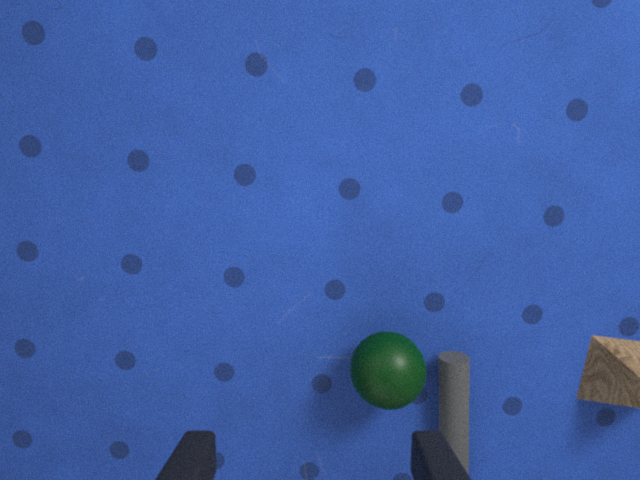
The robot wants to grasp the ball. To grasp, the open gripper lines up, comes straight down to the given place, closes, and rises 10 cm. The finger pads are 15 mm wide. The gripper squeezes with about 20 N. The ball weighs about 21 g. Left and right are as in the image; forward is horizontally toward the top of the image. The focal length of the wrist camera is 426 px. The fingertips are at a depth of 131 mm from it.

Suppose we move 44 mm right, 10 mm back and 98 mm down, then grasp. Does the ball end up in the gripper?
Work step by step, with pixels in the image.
Open fingertips: (340, 351) and (450, 351)
Their height above the table: 21 mm
Way in: clear.
The fingers overlap it by 20 mm from their tips.
Width at the pads: 38 mm
Once gripped, the pads press on it about 20° from head-on.
Weight: about 21 g
Center of mass: (387, 369), 11 mm horizontally from the middle of where it's gripped
The pads can hold that.
Answer: Yes.

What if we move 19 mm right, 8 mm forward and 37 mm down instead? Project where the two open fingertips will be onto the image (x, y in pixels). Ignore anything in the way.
(286, 372) and (439, 372)

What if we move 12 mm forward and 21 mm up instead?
(195, 463) and (430, 462)

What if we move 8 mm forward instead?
(215, 429) and (411, 429)

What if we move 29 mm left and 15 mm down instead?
(140, 425) and (316, 425)
